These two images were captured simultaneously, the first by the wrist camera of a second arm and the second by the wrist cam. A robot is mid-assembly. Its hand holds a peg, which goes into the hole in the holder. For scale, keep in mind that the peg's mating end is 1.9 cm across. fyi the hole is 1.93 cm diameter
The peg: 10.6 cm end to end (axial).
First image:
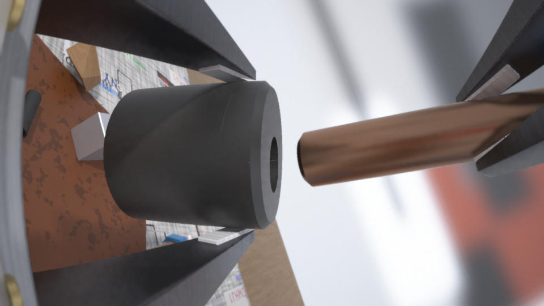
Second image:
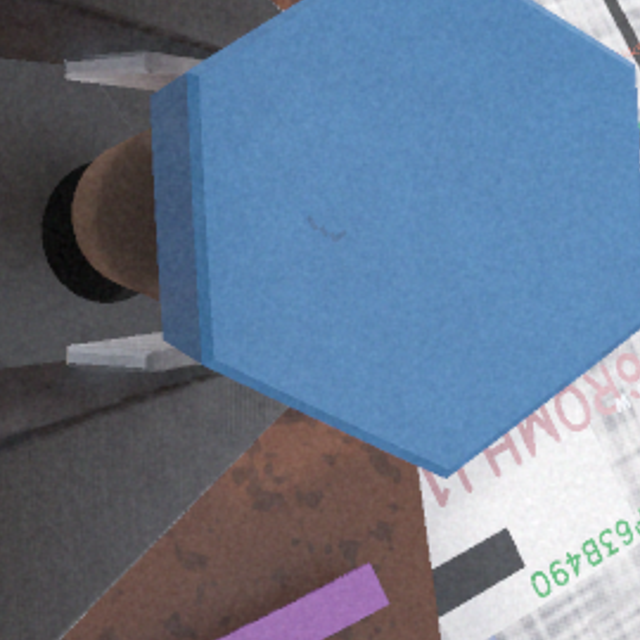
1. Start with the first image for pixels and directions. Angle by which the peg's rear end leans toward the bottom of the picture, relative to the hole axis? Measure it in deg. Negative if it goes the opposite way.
-9

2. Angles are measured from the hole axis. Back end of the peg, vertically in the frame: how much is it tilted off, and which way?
9°, up

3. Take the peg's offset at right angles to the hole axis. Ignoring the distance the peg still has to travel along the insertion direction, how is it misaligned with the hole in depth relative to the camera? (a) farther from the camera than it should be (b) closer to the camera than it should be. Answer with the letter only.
a

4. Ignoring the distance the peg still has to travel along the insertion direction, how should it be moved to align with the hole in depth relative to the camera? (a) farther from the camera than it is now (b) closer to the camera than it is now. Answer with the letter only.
b

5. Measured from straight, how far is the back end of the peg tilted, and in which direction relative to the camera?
15°, toward the camera

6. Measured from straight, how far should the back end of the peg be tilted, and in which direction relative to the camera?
15°, away from the camera
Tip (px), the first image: (304, 160)
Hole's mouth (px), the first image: (274, 164)
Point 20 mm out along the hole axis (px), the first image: (333, 165)
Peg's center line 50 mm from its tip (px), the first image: (451, 134)
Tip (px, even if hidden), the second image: (144, 214)
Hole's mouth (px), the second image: (108, 231)
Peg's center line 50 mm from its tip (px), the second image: (218, 211)
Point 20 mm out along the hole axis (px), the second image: (174, 233)
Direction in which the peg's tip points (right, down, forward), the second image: [-0.33, 0.00, 0.94]
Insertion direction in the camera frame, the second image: [-0.60, 0.00, 0.80]
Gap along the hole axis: 10.2 mm
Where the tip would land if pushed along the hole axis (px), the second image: (112, 214)
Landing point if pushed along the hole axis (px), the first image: (275, 160)
